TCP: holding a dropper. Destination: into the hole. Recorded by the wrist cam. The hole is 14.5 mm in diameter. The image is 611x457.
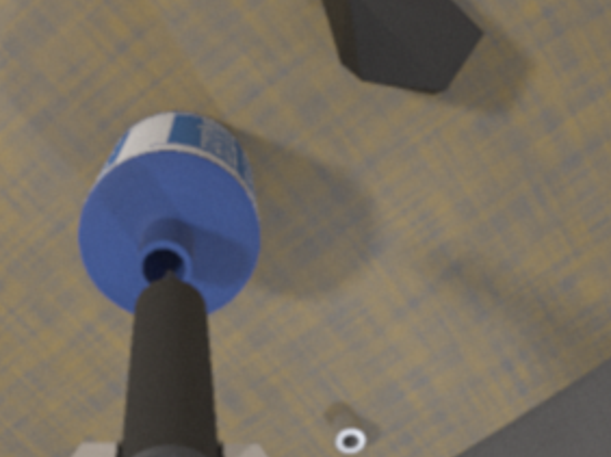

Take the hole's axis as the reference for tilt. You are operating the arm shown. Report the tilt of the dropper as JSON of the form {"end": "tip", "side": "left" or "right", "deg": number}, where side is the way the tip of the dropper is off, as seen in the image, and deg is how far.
{"end": "tip", "side": "left", "deg": 3}

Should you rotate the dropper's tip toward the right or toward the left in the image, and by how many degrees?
Toward the right, 3°

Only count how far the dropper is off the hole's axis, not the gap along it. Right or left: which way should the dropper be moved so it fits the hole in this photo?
left

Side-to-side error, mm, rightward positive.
2.4 mm

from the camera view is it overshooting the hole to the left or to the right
to the right

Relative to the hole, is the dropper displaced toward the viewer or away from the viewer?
Toward the viewer

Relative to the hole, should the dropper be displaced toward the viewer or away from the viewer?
Away from the viewer

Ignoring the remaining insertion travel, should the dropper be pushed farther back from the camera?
Yes.
